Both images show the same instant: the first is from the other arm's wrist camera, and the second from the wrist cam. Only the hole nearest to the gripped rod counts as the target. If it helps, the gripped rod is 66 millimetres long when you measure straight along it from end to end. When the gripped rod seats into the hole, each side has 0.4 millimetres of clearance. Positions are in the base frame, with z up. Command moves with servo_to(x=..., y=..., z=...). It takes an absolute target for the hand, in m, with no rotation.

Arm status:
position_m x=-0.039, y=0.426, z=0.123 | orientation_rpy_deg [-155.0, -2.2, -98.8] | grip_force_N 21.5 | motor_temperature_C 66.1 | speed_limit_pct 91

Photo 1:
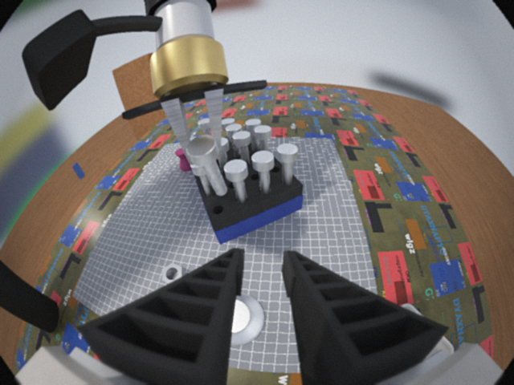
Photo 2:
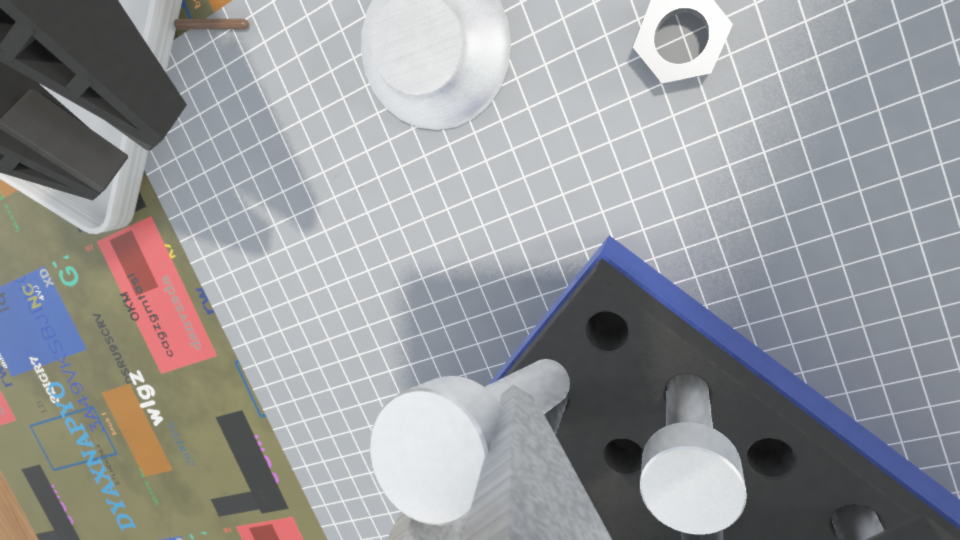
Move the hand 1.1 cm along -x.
servo_to(x=-0.050, y=0.426, z=0.123)
